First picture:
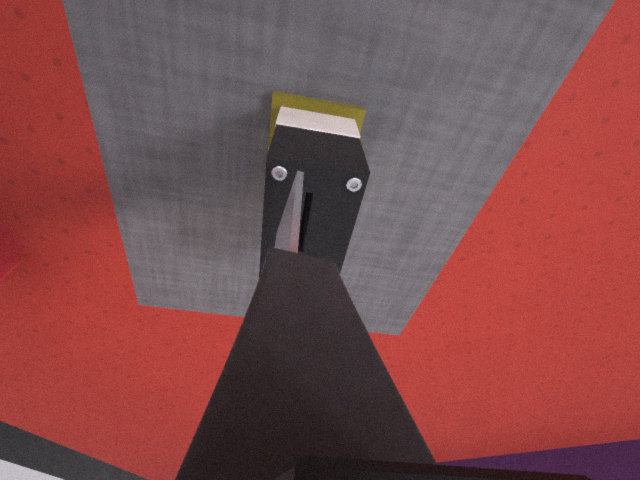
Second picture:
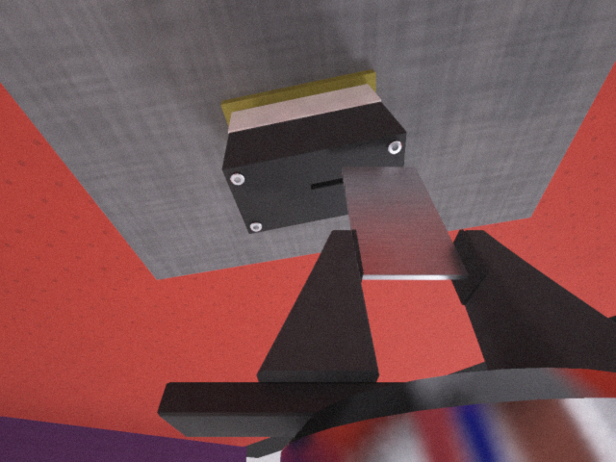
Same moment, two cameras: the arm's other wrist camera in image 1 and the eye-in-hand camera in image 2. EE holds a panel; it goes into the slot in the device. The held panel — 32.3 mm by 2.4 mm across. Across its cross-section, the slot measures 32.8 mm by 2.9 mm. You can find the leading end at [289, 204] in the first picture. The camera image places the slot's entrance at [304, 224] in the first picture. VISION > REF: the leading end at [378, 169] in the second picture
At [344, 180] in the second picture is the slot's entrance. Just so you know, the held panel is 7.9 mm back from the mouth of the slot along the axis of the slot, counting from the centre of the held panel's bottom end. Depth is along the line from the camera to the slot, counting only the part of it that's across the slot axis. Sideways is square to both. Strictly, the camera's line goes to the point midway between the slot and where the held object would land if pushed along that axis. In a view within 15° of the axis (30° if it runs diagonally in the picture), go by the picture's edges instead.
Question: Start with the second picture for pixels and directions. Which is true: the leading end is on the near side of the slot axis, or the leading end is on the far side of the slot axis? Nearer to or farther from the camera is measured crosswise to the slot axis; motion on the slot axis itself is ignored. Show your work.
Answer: The second picture: leading end at [378, 169], slot at [344, 180]
The first picture: leading end at [289, 204], slot at [304, 224]
Let g be the gap along the axis, d the offset away from the second picture's camera, and s the offset to the right in the second picture
s ≈ 16.1 mm
In the second picture it looks 1.0 mm out along the axis: 0.58 g + 0.81 d - 0.08 s = 1.0
In the first picture it looks -7.6 mm out along the axis: 0.59 g - 0.18 d - 0.79 s = -7.6
Solving: g = 7.8 mm, d = -2.8 mm
=> near side
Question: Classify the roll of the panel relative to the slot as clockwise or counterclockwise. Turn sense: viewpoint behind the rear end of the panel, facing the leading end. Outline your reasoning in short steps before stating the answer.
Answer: Across its leading end, its midline runs from [342, 169] to [414, 169]
Matched to the slot, that would run from [341, 174] to [415, 164]
So it's rolled about 9° clockwise
=> clockwise
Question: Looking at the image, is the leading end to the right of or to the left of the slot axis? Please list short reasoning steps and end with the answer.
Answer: Leading end at [378, 169], slot at [344, 180]
Gap along the axis ≈ 7.9 mm
Pushed straight in, it lands at [373, 160]
Its miss has a component of 35.0 px right
Scale that way ≈ 2.18 px/mm
Offset = 35.0 / 2.18 = 16.1 mm
=> right
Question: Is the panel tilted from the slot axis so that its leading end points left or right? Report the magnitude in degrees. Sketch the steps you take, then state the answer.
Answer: Leading end at [378, 169]
50 mm back along its center line: [405, 254]
If it were straight, that would be at [424, 251]
The difference has a component of 18.2 px left
At about 3.27 px/mm, that's 18.2 / 3.27 = 5.6 mm
Its rear end leans asin(5.6 / 50) = 6° that way, so its leading end points right
=> right, 6°
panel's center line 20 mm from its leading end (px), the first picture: [284, 240]
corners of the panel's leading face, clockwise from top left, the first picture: [297, 170], [303, 172], [282, 233], [276, 232]
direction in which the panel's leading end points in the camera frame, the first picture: [0.00, -0.71, 0.70]
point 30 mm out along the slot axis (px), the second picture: [359, 220]
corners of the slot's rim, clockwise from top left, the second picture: [310, 184], [377, 171], [377, 176], [311, 189]
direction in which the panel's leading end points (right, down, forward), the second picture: [0.00, -0.70, 0.72]
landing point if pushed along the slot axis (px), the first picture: [290, 194]
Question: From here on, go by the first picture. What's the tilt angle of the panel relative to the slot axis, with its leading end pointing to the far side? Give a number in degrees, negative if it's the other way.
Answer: -7
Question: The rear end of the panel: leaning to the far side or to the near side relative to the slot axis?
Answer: far side
